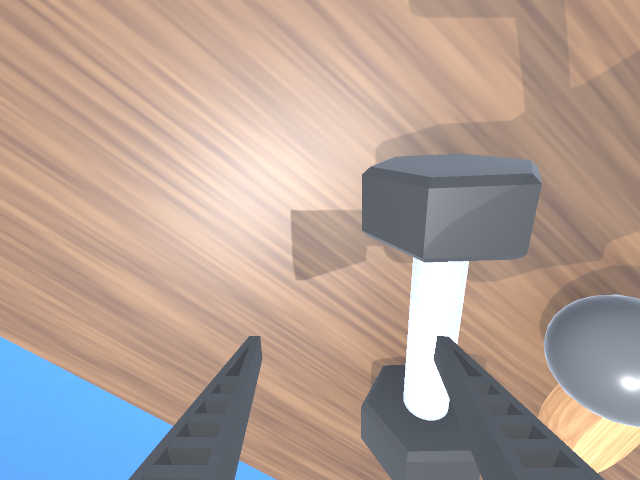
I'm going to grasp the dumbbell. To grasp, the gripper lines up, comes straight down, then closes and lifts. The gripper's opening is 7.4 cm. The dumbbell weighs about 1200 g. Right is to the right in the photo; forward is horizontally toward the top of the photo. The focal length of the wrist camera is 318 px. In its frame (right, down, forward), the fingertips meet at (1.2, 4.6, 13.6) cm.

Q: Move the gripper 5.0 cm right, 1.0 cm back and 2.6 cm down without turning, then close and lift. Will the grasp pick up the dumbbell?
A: Yes

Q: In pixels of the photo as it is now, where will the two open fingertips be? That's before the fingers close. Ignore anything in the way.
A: (369, 329) and (514, 329)

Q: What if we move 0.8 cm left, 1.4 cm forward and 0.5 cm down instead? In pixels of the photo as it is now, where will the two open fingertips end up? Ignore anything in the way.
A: (242, 312) and (415, 312)

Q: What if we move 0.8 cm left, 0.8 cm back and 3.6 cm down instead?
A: (260, 313) and (397, 314)

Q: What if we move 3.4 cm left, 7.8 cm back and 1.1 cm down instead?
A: (212, 448) and (346, 449)

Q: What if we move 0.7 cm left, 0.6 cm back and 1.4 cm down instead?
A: (252, 337) and (408, 337)

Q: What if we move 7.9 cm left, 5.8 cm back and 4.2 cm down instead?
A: (152, 375) and (271, 376)

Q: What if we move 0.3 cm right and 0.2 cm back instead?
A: (269, 350) and (442, 351)

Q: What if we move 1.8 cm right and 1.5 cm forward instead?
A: (301, 318) and (484, 318)
